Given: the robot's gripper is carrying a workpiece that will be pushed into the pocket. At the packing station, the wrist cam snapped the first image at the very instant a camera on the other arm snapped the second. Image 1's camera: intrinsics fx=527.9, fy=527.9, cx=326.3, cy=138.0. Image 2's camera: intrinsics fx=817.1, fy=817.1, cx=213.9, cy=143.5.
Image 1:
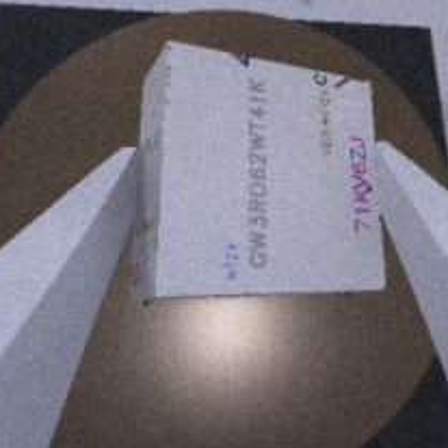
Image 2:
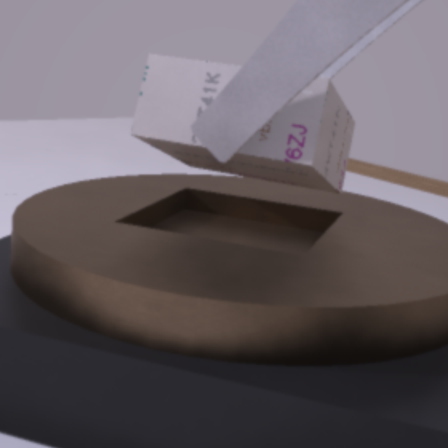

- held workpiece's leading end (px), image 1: [241, 191]
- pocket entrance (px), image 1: [249, 200]
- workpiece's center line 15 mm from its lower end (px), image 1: [264, 179]
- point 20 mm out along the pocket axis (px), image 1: [254, 183]
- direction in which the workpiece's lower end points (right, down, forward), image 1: [-0.50, 0.28, 0.82]
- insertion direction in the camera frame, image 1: [-0.20, 0.33, 0.92]
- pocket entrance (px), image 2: [236, 216]
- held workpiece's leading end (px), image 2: [242, 166]
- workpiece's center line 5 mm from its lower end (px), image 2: [245, 151]
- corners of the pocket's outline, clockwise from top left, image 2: [114, 221], [186, 187], [343, 212], [303, 255]
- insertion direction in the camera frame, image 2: [-0.08, 0.98, 0.16]
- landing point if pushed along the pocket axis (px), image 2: [237, 219]
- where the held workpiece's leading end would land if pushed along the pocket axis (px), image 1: [239, 205]
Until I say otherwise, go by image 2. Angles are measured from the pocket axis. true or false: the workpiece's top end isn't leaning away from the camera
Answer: false
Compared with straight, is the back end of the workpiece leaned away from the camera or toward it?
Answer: Away from the camera
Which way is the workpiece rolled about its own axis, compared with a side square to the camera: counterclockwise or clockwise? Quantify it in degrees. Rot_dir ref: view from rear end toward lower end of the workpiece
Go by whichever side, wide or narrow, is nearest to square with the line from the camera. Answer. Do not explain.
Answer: 16.9 deg clockwise
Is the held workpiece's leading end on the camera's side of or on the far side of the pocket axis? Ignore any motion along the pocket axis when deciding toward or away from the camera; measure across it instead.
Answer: camera's side
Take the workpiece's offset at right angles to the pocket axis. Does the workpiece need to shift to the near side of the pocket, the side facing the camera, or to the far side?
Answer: far
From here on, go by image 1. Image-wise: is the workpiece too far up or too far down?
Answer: Too far down
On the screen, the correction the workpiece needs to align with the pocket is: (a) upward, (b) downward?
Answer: (a) upward
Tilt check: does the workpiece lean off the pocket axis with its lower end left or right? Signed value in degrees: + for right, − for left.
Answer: -18.9
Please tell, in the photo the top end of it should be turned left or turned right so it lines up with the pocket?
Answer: left
